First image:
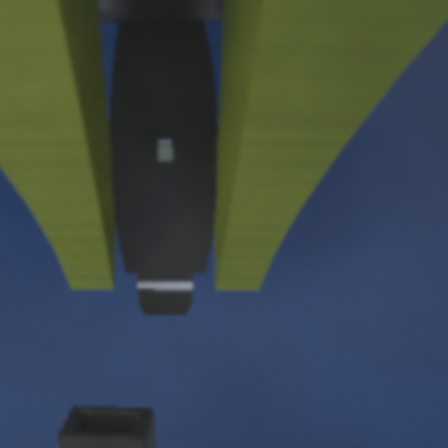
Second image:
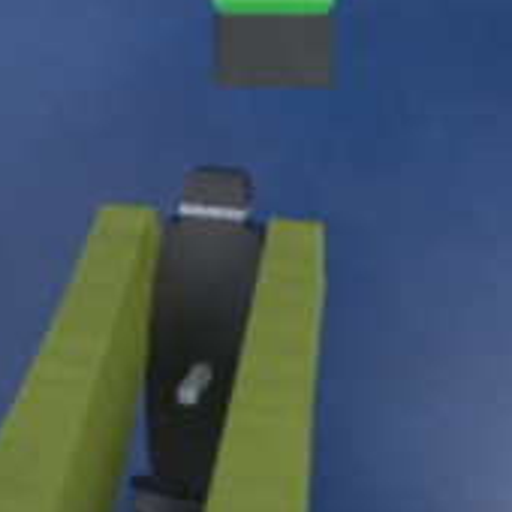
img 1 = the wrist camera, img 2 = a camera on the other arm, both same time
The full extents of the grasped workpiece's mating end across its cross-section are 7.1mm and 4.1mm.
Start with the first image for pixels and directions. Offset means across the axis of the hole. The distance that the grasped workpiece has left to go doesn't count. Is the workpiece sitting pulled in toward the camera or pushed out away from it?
Pushed out away from the camera, 12 mm.

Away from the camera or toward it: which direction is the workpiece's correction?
Toward the camera.

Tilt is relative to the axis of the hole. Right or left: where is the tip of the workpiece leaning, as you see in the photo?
left

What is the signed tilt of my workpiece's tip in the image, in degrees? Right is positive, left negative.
-3.9°

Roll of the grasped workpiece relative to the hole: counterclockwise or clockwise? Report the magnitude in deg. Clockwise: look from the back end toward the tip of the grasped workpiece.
Counterclockwise, 8.8°

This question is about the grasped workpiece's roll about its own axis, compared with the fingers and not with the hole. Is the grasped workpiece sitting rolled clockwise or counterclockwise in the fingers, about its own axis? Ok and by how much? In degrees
Counterclockwise, 0.9°

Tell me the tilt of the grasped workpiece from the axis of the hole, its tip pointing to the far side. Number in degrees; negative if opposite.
-5.5

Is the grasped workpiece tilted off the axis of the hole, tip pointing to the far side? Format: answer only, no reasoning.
No
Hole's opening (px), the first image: x=106, y=421
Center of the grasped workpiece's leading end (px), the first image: x=164, y=312
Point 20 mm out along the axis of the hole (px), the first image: x=91, y=270
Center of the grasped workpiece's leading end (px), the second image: x=218, y=170
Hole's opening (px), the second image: x=273, y=87
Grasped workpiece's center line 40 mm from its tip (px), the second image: x=199, y=504
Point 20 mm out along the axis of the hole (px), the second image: x=271, y=293
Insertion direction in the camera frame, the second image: [0.00, -1.00, -0.08]
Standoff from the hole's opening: 9 mm
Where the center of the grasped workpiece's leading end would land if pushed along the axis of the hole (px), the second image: x=218, y=88
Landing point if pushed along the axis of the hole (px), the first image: x=168, y=371

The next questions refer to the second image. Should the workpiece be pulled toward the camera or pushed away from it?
pulled

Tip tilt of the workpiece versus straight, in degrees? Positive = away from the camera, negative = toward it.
-6.2°

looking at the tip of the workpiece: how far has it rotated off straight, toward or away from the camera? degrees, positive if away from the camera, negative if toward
-6.2°
